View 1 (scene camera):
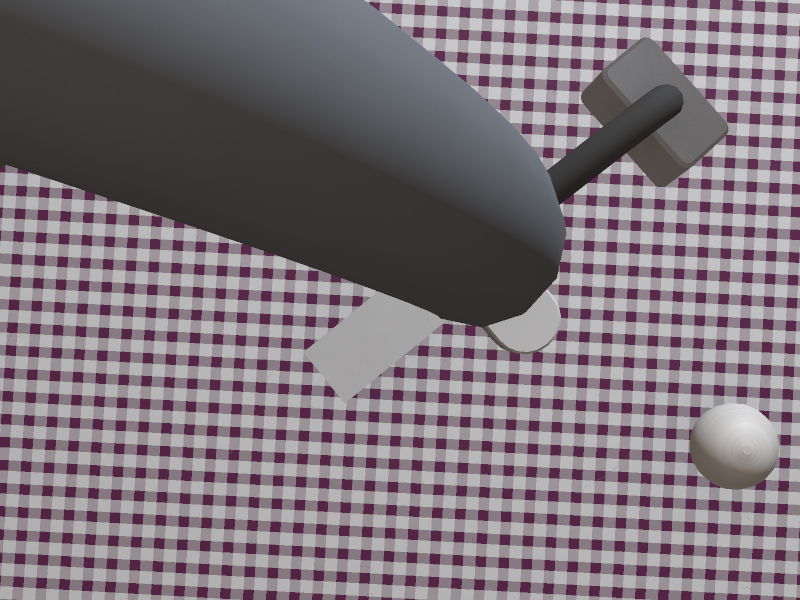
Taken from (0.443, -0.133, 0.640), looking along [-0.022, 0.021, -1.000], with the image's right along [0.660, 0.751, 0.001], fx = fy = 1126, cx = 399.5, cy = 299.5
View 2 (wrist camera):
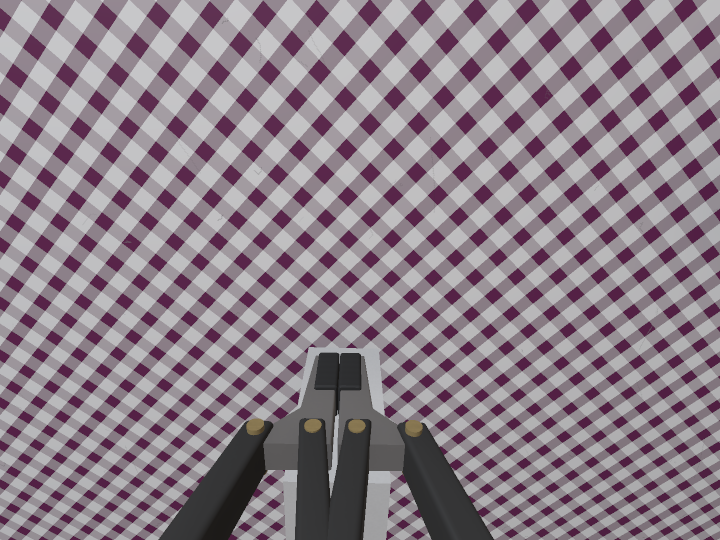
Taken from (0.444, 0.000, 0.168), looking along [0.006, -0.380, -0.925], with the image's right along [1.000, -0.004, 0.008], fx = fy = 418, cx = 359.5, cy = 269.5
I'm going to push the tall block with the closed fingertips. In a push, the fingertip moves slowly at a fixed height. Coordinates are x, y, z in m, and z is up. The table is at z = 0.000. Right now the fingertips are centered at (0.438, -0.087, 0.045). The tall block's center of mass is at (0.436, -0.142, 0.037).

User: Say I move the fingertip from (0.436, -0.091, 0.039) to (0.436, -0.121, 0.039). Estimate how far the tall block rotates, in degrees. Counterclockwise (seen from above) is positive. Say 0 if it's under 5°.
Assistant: 0
